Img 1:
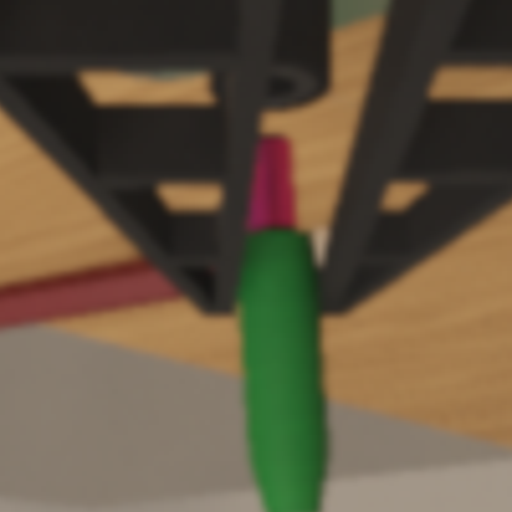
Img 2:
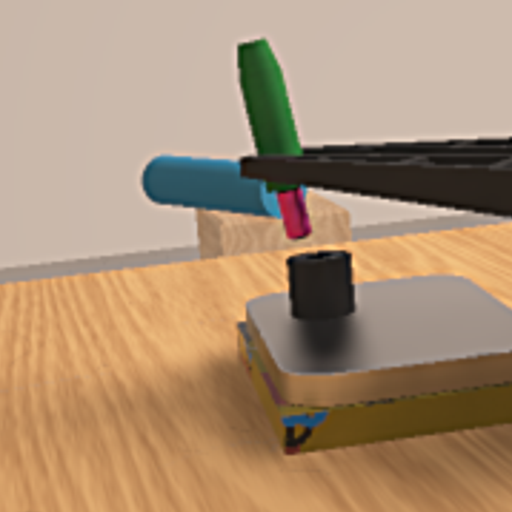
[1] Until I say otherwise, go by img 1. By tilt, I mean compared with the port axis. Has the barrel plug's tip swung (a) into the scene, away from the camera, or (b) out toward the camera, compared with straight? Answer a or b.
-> b
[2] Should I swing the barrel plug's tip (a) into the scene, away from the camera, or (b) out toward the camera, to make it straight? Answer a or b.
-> a
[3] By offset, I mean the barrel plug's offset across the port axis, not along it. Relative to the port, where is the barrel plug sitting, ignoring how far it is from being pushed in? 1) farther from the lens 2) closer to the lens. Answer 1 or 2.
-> 1
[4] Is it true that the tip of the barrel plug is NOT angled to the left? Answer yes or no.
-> no
